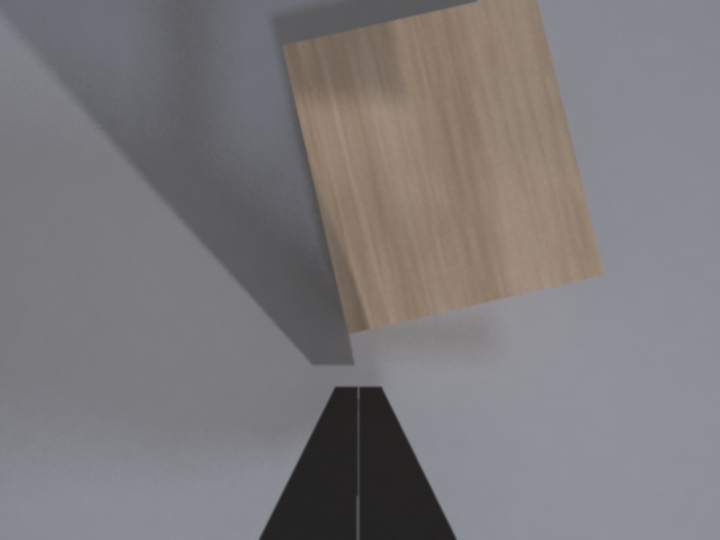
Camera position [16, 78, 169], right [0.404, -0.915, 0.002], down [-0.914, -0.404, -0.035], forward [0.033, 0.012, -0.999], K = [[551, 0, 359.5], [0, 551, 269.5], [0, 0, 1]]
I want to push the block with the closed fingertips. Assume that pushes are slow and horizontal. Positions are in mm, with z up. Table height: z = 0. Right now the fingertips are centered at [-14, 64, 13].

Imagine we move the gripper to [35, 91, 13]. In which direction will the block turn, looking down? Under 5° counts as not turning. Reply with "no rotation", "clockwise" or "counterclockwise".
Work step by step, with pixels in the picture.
The push goes from [358, 406] to [343, 208].
In the picture, it goes mostly up.
The center of mass is at [432, 175]. Projected to the push's height, it's at [429, 179].
The push's line passes left of the center of mass.
Pushing up, left of the center of mass, turns it clockwise.
Answer: clockwise

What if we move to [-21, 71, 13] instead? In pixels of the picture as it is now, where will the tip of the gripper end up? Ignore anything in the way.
[329, 418]

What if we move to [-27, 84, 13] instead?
[276, 420]
